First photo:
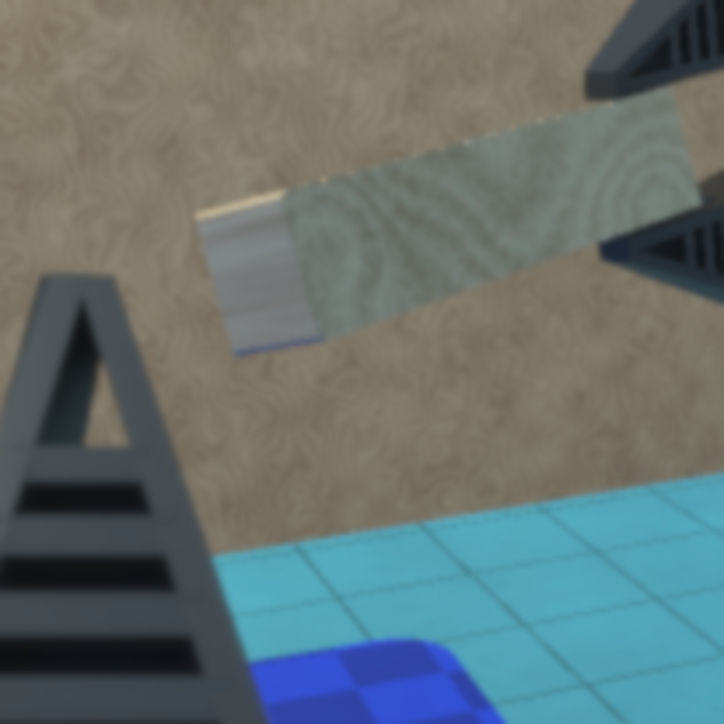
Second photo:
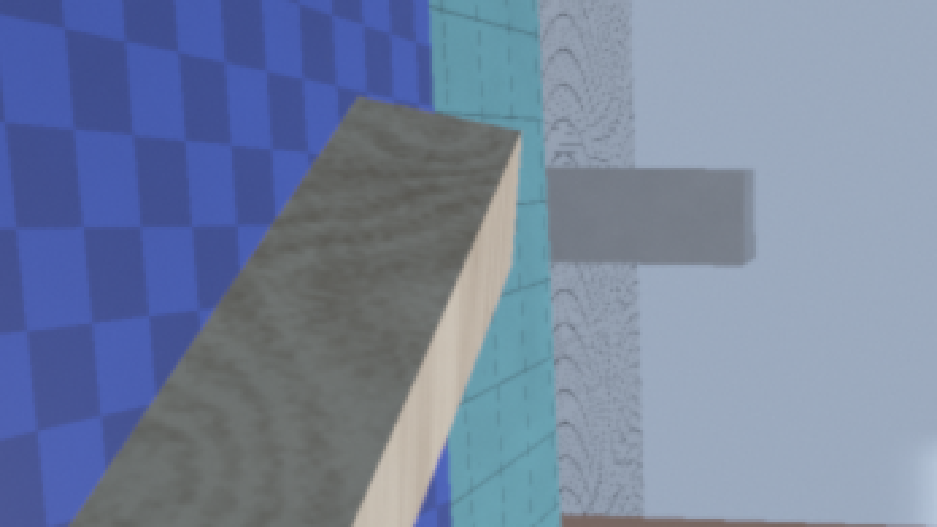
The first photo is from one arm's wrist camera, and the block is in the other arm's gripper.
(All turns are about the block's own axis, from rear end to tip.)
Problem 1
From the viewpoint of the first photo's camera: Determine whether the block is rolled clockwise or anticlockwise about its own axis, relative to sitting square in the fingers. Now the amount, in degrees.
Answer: Anticlockwise, 13.2 degrees
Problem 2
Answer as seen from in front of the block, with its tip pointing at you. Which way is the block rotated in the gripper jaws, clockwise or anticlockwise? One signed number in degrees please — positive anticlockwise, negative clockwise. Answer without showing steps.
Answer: 13.2
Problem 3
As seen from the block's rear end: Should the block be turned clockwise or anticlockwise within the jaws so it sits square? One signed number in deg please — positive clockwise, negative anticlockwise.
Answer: -13.2
